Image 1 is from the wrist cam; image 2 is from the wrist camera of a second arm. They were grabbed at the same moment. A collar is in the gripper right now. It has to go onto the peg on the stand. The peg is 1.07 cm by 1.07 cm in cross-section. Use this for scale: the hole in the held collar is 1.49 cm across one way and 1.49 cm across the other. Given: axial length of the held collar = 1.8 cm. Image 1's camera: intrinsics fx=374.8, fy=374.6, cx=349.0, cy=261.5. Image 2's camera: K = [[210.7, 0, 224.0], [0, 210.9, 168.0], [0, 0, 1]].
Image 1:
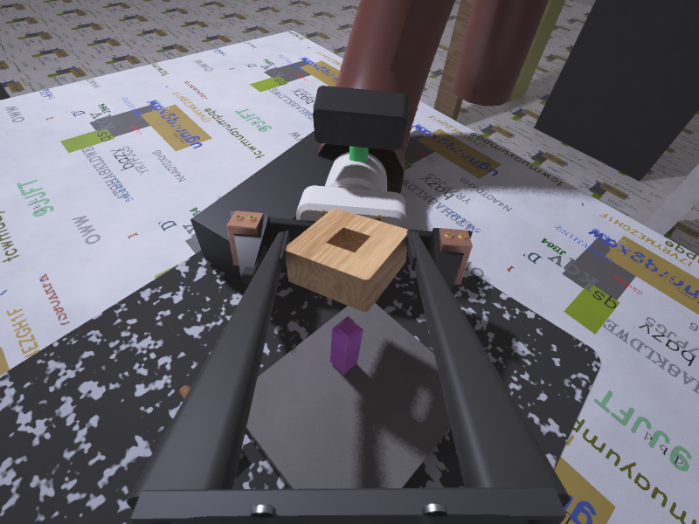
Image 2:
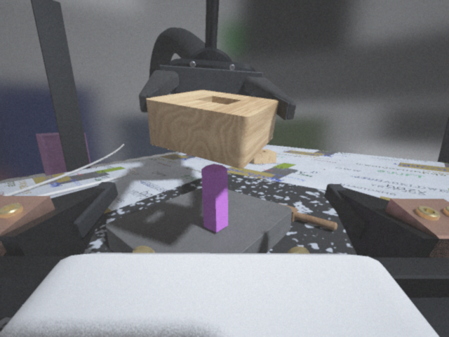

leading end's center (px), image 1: (348, 270)
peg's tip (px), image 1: (348, 327)
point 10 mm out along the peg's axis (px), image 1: (349, 316)
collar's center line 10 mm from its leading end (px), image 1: (348, 253)
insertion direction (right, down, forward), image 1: [-0.07, 0.64, 0.77]
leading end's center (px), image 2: (216, 140)
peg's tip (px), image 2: (214, 165)
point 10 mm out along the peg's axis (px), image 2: (213, 148)
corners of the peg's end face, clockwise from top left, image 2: (206, 165), (214, 163), (222, 165), (214, 167)
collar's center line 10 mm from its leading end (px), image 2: (218, 118)
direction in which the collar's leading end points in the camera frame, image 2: [-0.07, 0.89, 0.45]
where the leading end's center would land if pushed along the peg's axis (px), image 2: (217, 175)
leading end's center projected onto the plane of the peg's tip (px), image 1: (346, 290)
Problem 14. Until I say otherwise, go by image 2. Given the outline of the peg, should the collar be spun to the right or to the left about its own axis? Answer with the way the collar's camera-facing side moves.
left
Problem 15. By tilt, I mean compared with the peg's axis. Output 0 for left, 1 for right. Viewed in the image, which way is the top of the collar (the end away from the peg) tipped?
1
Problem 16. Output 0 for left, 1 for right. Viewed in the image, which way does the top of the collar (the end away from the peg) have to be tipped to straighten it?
0
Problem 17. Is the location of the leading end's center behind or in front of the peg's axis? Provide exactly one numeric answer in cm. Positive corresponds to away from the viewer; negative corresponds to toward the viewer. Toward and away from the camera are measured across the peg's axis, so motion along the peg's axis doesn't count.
-2.1
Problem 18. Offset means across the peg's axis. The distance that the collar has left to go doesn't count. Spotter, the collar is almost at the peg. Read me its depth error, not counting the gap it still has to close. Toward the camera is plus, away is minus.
+21 mm
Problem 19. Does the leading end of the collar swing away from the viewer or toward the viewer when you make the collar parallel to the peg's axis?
toward
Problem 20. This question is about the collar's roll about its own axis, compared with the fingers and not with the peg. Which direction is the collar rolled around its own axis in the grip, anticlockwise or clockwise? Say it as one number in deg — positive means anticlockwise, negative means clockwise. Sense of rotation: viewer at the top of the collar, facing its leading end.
-31
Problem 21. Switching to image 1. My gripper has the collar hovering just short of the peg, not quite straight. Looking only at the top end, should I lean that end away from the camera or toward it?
Toward the camera.
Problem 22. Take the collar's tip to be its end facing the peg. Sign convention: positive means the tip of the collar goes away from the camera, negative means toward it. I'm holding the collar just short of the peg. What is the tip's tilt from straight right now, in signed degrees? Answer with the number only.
-12
